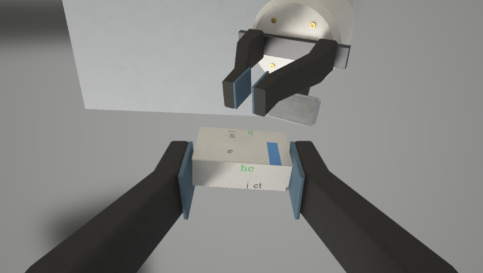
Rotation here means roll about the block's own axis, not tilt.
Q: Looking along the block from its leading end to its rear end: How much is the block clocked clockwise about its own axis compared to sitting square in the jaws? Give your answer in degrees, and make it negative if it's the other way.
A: -5
